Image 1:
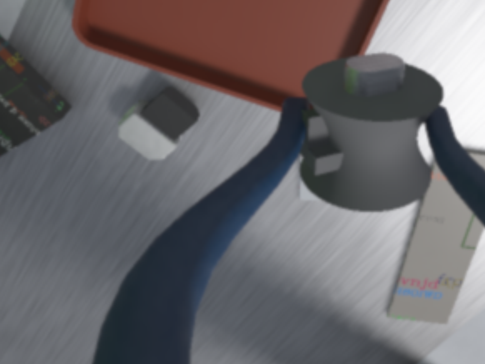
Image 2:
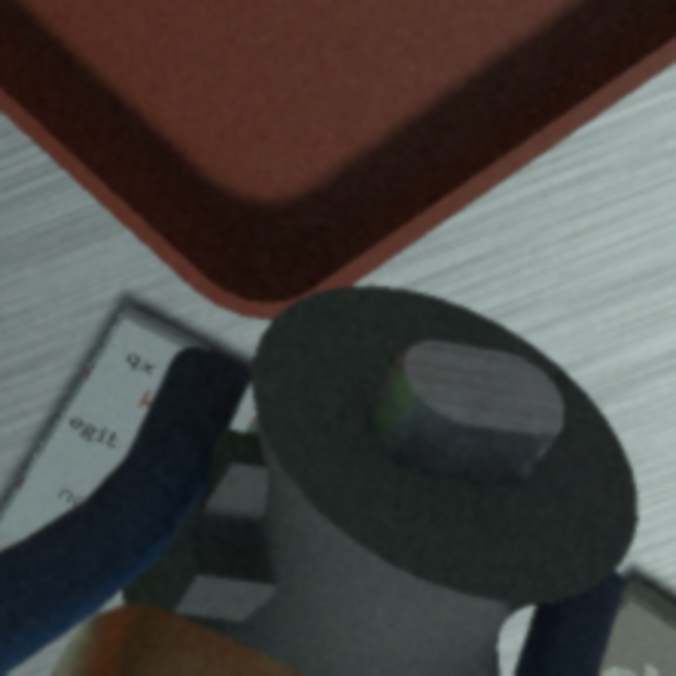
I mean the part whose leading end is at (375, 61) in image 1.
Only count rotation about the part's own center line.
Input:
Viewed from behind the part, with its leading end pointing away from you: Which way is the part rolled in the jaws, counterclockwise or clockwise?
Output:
clockwise

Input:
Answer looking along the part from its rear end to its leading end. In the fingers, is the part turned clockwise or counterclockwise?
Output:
clockwise

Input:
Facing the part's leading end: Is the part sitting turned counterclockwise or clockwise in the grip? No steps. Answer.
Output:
counterclockwise
